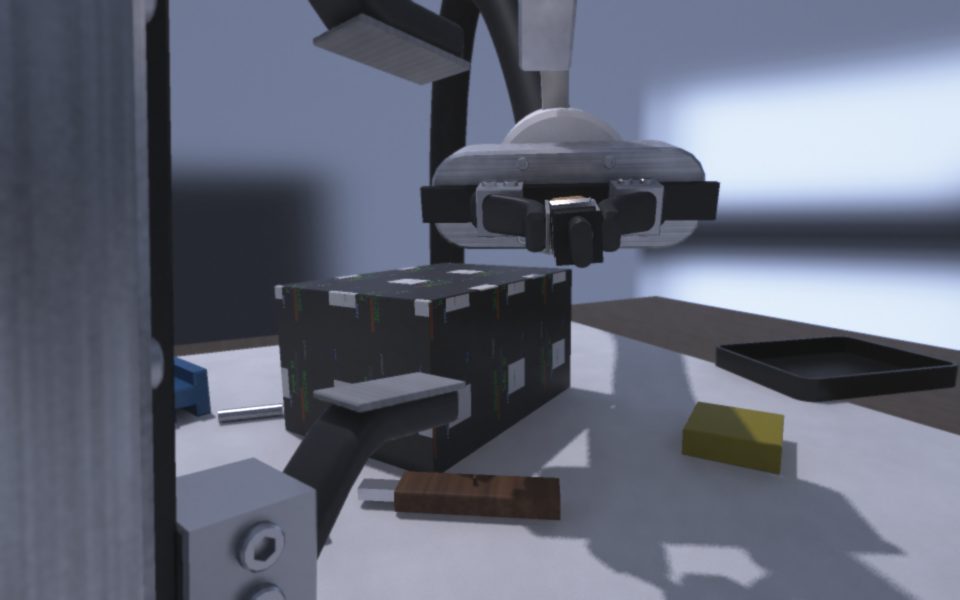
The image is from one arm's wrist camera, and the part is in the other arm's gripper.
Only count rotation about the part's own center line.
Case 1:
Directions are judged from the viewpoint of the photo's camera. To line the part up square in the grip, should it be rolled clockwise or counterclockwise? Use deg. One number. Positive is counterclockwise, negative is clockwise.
-4
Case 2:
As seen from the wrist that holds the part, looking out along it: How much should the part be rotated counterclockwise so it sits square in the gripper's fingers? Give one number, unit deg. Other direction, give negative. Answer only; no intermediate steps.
4
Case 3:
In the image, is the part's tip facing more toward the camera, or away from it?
toward
